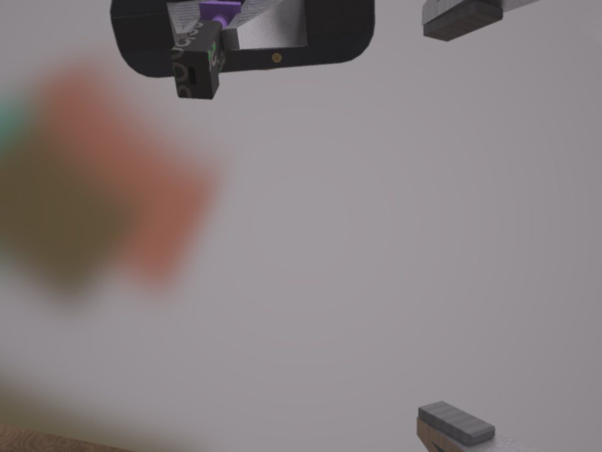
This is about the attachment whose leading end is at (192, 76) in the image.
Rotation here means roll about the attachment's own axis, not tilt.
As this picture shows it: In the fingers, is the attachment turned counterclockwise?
no
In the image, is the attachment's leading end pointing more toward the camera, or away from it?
toward
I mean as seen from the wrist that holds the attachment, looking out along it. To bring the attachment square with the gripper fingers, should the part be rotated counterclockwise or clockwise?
clockwise
